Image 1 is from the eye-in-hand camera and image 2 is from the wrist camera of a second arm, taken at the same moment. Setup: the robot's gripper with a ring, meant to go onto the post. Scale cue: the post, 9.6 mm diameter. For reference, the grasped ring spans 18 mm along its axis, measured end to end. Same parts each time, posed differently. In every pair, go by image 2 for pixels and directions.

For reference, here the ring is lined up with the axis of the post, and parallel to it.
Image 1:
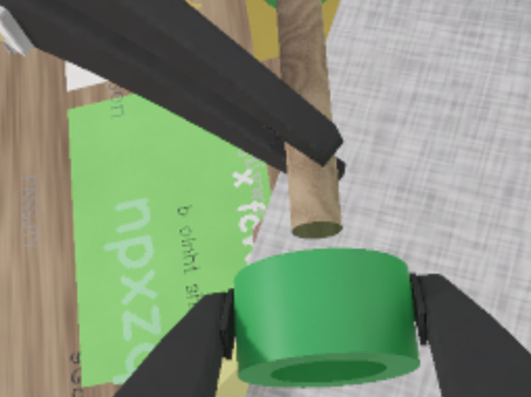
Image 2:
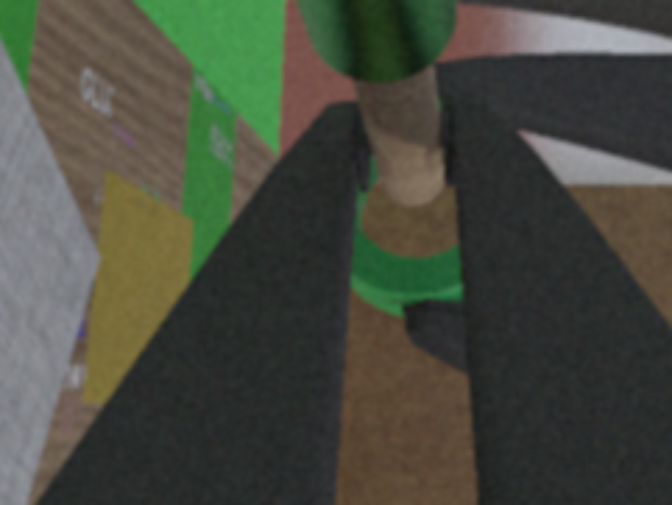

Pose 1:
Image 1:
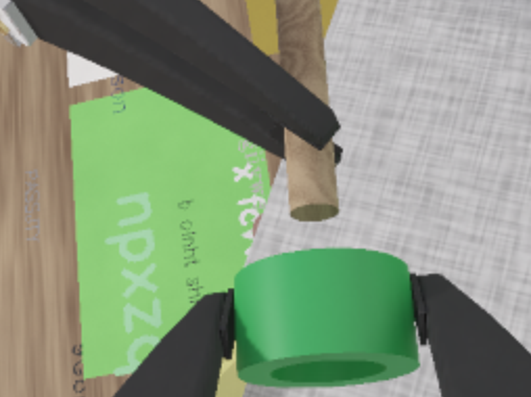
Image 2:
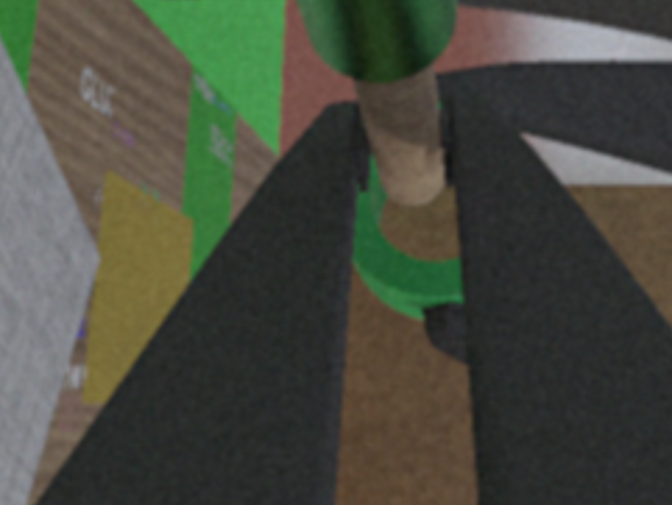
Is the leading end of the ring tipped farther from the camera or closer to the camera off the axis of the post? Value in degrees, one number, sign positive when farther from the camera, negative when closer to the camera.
0
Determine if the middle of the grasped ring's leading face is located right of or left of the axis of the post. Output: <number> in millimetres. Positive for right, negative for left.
2.9
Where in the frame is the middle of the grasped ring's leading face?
[435, 195]
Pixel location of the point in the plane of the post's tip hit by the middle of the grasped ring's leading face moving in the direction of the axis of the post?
[431, 169]
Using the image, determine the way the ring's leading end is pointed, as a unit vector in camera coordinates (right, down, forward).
[-0.11, -0.45, -0.89]
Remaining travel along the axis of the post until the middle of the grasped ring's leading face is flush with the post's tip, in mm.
13.6 mm
